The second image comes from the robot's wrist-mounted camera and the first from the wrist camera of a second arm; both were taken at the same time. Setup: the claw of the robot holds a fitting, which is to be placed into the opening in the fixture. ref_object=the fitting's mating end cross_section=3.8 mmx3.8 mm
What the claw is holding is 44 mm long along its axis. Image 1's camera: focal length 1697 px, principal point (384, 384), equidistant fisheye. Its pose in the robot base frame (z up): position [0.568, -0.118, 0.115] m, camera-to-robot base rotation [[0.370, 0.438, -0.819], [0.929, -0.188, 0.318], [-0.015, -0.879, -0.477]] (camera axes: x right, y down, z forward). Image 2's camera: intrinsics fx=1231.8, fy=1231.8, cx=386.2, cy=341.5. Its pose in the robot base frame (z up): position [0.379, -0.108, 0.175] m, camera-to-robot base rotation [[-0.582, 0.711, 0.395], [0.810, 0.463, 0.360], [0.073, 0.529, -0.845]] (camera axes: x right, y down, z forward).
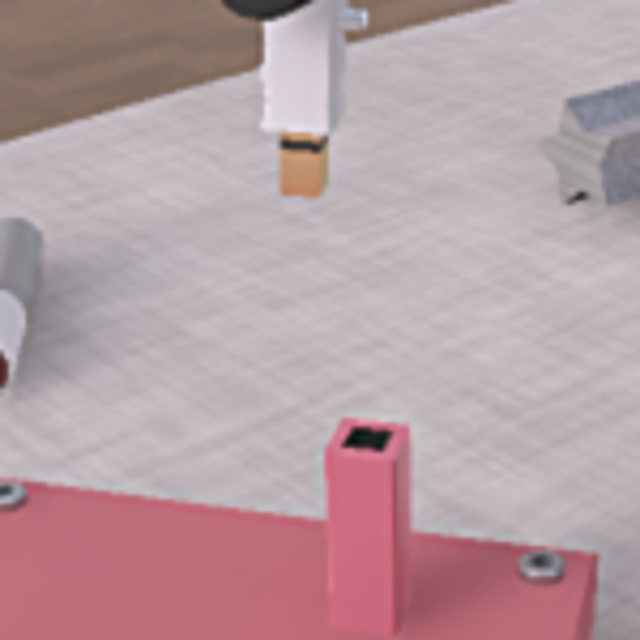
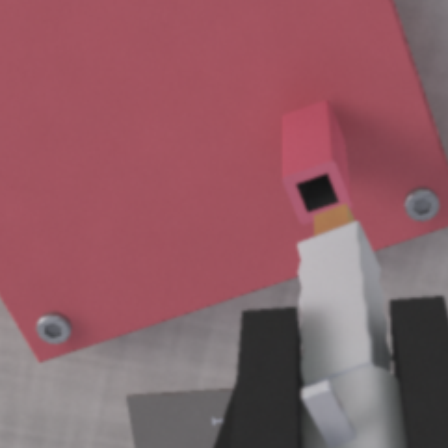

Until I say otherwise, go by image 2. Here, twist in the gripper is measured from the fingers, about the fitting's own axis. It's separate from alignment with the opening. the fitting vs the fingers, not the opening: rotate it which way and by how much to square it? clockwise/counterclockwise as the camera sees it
clockwise, 19°
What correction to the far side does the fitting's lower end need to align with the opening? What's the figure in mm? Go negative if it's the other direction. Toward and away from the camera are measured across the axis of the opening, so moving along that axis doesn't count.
7.7
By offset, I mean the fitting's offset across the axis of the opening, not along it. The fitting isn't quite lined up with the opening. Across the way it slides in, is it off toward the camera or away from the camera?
toward
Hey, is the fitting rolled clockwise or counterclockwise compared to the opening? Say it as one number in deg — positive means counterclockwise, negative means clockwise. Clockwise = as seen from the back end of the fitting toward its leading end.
3
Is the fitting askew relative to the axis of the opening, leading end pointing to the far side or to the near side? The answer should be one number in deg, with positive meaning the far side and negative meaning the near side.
-3
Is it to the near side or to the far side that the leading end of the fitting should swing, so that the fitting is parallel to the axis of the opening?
far side
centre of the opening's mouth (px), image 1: (367, 438)
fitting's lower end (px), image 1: (304, 189)
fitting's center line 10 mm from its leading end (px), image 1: (305, 91)
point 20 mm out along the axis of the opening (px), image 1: (363, 253)
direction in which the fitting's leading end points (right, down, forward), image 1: [-0.02, 0.87, 0.50]
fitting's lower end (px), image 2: (337, 223)
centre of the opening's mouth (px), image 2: (317, 193)
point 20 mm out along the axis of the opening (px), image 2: (322, 267)
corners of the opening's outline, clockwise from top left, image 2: (295, 183), (327, 172), (339, 202), (307, 213)
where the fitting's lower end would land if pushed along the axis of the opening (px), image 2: (329, 136)
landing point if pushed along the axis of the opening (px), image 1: (313, 411)
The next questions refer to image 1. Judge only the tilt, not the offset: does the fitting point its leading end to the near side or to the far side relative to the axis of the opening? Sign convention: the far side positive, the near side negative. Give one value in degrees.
2
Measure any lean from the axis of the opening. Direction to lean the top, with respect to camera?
Away from the camera.
